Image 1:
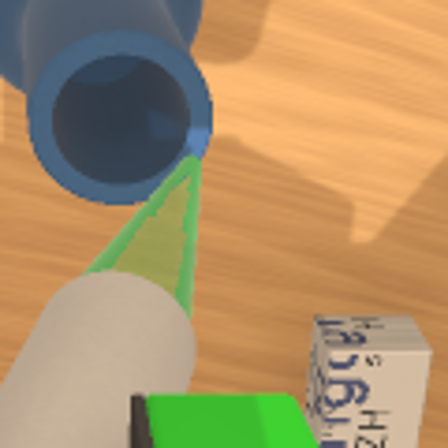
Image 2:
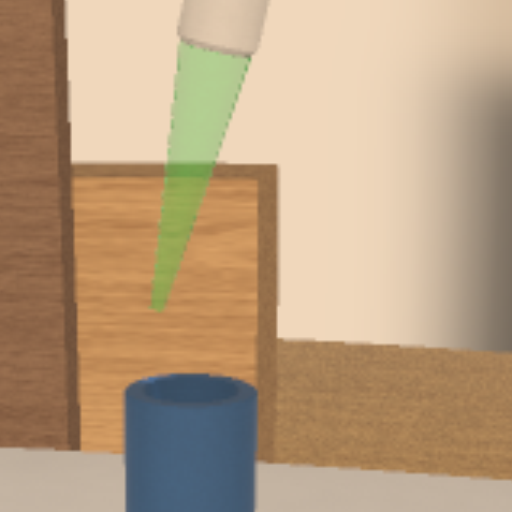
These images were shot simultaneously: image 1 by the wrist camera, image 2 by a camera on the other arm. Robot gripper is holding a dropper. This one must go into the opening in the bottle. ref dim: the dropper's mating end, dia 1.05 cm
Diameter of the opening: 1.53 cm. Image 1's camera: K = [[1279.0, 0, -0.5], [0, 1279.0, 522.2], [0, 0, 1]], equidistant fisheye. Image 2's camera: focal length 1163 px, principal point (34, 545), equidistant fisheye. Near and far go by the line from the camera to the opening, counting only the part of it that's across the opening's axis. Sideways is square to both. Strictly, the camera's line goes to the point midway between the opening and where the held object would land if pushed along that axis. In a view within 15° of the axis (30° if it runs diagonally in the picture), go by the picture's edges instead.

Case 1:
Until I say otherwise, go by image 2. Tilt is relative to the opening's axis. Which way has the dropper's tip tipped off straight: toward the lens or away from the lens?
Away from the lens, by 8°.

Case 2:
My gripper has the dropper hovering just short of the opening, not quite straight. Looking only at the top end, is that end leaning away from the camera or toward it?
Toward the camera.

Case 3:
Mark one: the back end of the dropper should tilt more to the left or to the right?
left

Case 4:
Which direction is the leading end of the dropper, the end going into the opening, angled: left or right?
left

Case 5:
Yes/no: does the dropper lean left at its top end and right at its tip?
no

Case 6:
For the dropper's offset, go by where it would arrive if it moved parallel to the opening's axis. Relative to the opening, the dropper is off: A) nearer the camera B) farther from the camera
B

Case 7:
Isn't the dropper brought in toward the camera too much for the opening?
No

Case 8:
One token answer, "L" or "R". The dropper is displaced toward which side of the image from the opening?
L
